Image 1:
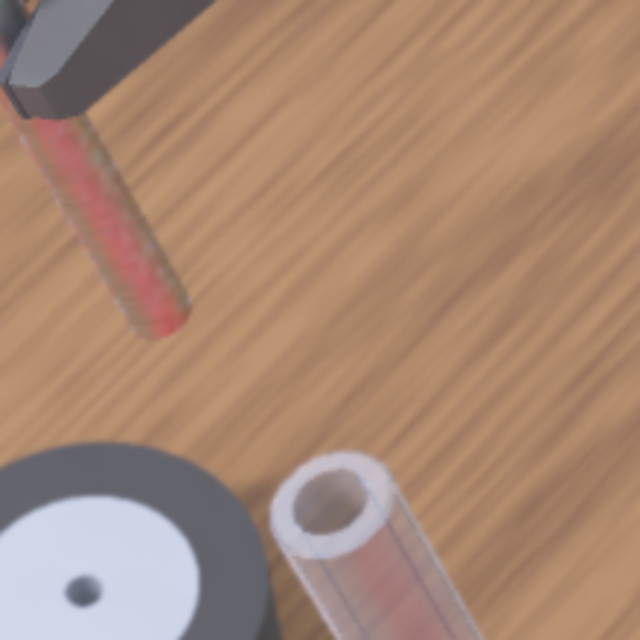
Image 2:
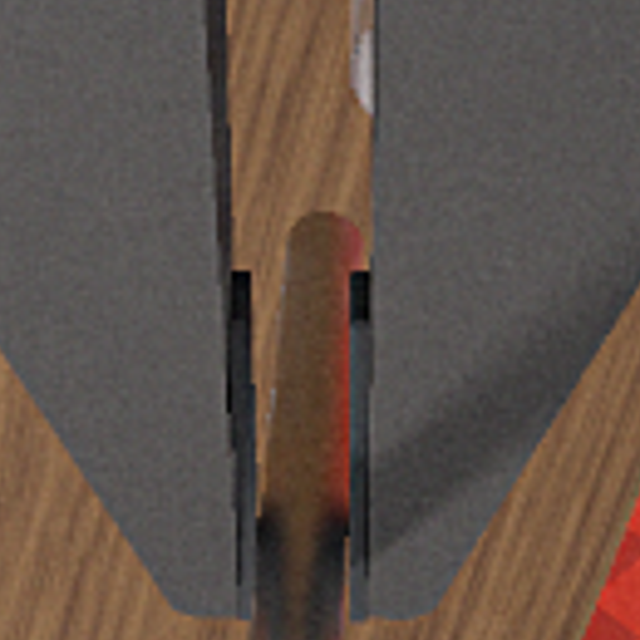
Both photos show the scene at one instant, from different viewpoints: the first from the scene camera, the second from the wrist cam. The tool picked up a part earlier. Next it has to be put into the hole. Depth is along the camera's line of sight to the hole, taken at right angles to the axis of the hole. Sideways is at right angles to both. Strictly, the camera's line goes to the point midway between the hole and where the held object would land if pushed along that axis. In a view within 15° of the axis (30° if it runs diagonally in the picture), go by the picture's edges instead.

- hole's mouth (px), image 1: (330, 501)
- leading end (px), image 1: (161, 314)
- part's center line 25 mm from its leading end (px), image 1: (28, 81)
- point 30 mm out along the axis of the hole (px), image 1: (186, 257)
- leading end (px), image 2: (324, 244)
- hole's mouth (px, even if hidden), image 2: (422, 76)
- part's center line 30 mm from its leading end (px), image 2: (302, 551)
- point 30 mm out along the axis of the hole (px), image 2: (426, 338)
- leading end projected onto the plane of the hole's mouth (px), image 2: (331, 67)
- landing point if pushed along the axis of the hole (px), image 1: (263, 482)
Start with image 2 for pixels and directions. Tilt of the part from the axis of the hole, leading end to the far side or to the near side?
far side
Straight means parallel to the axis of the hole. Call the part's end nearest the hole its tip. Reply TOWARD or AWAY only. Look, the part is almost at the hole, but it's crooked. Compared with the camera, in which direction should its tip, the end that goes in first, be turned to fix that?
TOWARD
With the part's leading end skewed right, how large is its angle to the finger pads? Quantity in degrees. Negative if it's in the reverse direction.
2
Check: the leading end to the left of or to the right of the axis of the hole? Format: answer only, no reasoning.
left
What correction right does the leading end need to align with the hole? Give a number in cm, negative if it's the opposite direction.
0.6
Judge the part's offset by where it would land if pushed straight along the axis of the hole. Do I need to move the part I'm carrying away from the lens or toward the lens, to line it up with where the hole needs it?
I need to move it away from the lens.
